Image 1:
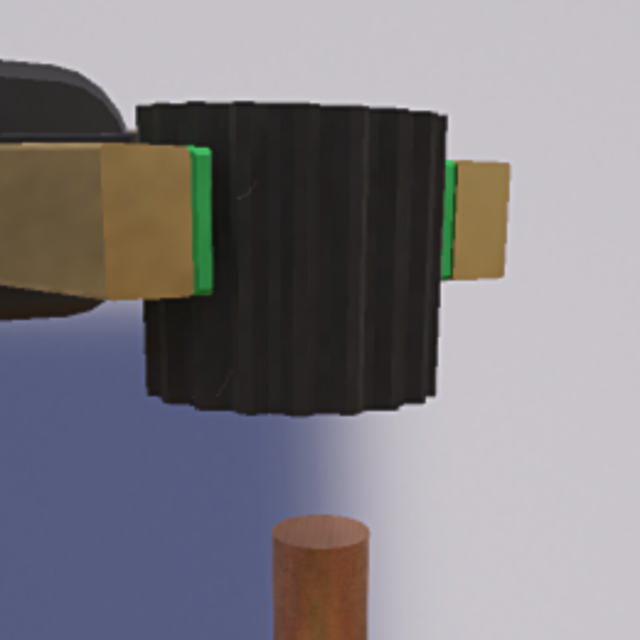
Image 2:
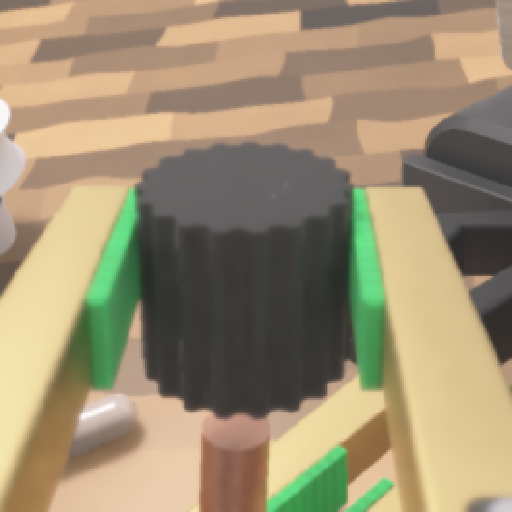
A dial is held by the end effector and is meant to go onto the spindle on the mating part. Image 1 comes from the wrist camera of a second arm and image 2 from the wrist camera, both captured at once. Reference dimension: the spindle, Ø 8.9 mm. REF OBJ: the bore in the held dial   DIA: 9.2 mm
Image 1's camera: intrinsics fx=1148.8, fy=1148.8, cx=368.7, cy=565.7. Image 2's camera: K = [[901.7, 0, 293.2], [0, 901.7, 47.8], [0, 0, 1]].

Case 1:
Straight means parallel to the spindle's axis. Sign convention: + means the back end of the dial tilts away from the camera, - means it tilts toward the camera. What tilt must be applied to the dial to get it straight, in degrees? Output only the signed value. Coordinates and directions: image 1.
-4

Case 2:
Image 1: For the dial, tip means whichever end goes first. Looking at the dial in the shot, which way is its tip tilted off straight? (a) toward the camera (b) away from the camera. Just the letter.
a

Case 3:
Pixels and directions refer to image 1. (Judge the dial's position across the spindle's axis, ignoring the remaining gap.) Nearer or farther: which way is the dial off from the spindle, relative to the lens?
Farther

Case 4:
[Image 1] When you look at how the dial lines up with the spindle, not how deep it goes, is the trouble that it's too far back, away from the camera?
Yes

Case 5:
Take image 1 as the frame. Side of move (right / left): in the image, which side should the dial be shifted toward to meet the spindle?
Right

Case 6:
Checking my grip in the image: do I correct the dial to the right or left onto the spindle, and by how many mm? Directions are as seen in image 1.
Right, 2.6 mm

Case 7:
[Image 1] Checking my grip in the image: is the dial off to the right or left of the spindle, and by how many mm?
Left, 2.6 mm
